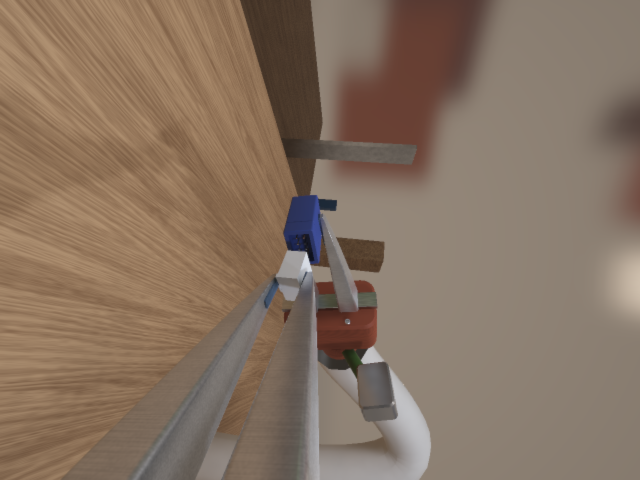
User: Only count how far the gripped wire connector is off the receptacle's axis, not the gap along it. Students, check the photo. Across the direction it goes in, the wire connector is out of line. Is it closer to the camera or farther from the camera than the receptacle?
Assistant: Farther
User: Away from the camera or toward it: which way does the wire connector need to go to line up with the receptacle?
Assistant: toward
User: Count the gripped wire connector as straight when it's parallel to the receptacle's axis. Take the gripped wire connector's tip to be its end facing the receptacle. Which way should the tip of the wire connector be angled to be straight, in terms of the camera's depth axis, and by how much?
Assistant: Away from the camera, 9°
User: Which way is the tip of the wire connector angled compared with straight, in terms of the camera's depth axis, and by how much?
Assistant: Toward the camera, 9°
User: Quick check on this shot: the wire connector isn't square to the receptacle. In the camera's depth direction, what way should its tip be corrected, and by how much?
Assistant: Away from the camera, 9°
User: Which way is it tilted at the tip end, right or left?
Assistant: right
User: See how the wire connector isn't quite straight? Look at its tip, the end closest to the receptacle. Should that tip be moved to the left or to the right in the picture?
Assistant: Left
